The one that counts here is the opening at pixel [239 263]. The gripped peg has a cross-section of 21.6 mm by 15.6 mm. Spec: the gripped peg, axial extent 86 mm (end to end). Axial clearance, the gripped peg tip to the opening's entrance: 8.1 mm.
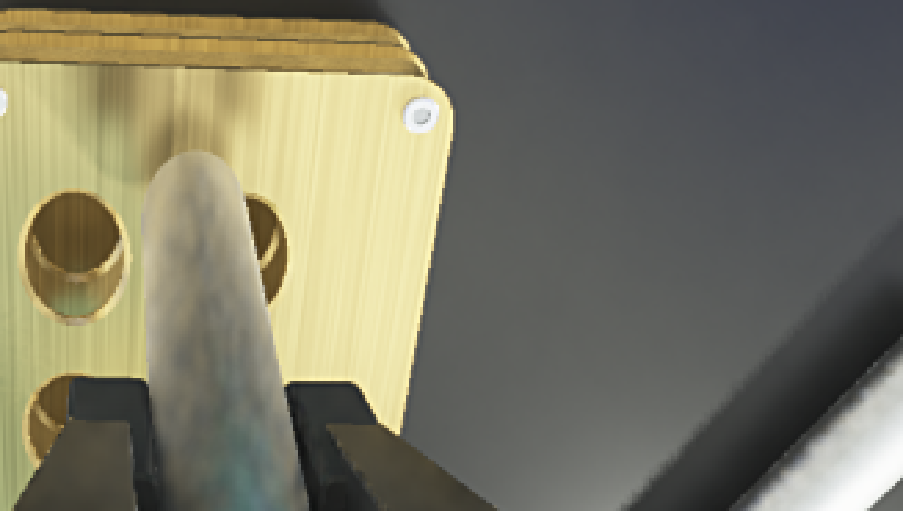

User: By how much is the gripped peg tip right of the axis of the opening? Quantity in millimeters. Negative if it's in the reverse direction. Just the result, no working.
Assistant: -5.8
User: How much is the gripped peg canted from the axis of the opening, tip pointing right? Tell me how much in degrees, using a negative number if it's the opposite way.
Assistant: +1
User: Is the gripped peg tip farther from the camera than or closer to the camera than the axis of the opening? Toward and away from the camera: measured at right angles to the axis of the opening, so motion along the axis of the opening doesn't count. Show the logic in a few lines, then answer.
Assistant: Tip at (193, 216), opening at (239, 263)
Gap along the axis ≈ 8.1 mm
Pushed straight in, it lands at (190, 196)
Its miss has a component of 75.2 px closer to the camera
Scale that way ≈ 5.9 px/mm
Offset = 75.2 / 5.9 = 12.7 mm
Final answer: Closer
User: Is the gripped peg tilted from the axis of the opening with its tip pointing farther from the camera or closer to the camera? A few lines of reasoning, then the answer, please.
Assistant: If it were straight, the gripped peg would be seen about 23° from end-on
It's seen about 25° from end-on
Its tail end leans 25 - 23 = 2° farther from the camera, so its tip points closer to the camera
Final answer: Closer
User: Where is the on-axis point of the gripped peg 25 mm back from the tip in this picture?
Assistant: (203, 297)
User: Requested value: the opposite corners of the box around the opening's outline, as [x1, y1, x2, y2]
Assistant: [190, 199, 289, 323]
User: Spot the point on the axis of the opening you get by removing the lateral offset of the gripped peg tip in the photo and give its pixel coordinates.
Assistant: (244, 285)
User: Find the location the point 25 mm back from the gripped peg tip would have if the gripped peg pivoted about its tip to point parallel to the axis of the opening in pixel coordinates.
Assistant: (203, 291)
